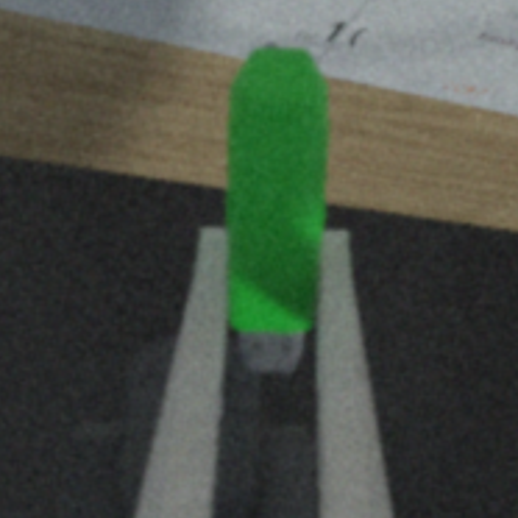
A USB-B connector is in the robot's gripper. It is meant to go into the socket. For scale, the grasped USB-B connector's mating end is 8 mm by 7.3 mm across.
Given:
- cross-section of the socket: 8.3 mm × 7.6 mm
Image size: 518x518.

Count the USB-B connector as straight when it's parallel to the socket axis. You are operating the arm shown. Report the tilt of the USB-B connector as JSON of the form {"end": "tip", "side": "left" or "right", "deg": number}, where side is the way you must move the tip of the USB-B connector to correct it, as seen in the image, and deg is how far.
{"end": "tip", "side": "left", "deg": 1.6}
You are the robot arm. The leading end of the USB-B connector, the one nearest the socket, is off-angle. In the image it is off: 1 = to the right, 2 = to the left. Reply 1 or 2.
1
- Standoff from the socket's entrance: 0.3 mm
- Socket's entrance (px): [196, 402]
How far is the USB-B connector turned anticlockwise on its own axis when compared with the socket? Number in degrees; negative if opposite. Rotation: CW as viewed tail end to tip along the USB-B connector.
-1.2
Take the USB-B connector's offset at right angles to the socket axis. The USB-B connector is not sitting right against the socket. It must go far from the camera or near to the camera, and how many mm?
Near to the camera, by 7.5 mm.
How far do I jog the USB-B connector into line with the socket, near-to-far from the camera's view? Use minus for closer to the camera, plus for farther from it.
-7.5 mm
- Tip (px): [270, 346]
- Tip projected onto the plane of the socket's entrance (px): [270, 348]
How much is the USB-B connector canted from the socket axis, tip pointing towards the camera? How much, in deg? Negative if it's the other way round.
1.8
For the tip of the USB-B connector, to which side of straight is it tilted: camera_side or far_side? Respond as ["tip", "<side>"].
["tip", "camera_side"]
